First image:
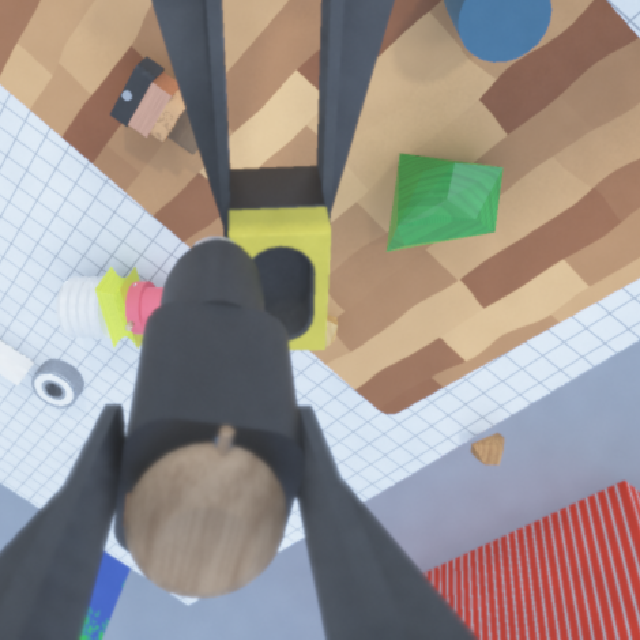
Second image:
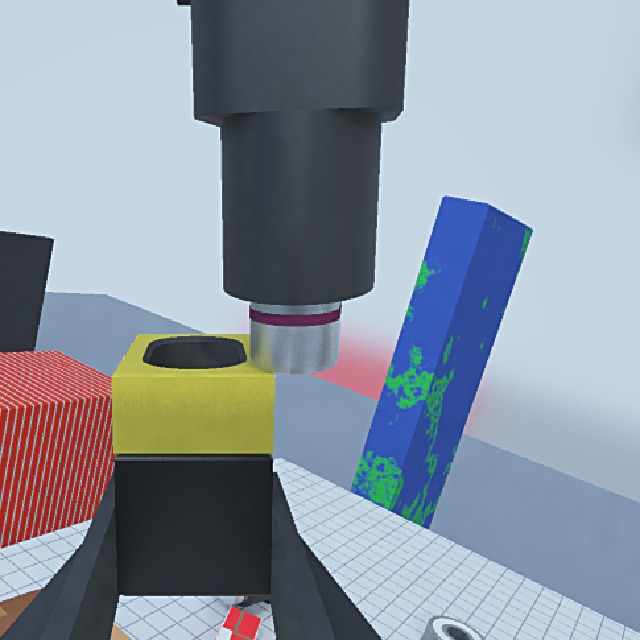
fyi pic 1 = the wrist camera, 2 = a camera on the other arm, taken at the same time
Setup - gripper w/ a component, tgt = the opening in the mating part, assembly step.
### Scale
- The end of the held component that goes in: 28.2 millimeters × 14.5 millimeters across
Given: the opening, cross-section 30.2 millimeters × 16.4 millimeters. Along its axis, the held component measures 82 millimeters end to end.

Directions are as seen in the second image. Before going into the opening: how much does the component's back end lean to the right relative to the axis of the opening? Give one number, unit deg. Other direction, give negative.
-1

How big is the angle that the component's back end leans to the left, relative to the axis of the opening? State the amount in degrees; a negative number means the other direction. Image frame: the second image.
1

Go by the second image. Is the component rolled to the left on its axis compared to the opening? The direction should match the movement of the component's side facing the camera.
yes

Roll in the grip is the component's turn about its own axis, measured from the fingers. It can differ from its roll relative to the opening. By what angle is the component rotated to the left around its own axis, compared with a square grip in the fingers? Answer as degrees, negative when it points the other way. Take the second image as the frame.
9

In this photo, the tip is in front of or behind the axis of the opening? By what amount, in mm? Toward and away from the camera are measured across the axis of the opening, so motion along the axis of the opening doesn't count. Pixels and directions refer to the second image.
6 mm in front

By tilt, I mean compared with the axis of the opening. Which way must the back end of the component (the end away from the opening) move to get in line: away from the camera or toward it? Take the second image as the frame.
Away from the camera

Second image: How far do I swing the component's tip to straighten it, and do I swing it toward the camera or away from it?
4°, toward the camera
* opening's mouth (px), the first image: (280,296)
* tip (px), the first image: (211,281)
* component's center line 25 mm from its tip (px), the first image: (210,337)
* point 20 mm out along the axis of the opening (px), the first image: (284,346)
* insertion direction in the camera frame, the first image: [0.03, -0.58, 0.82]
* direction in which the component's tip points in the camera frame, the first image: [0.01, -0.52, 0.86]
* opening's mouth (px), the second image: (195,350)
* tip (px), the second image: (297,351)
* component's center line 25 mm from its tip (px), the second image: (299,204)
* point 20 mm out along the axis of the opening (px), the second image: (194,240)
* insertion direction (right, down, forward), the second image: [0.00, 0.98, 0.21]
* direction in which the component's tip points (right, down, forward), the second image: [0.02, 0.96, 0.28]
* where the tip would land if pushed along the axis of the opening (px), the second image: (297,357)
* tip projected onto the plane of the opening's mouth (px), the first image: (211,278)

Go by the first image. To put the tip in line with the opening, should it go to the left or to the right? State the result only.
right

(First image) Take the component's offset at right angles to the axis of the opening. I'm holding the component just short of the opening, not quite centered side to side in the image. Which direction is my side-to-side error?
Leftward.
